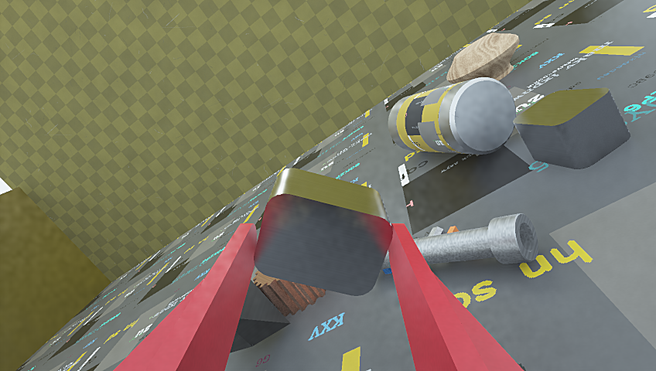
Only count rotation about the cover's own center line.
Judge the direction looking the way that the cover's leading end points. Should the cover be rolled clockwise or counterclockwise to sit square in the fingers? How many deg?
counterclockwise, 15°

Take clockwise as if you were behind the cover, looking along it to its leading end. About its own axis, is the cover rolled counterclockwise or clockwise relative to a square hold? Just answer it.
clockwise
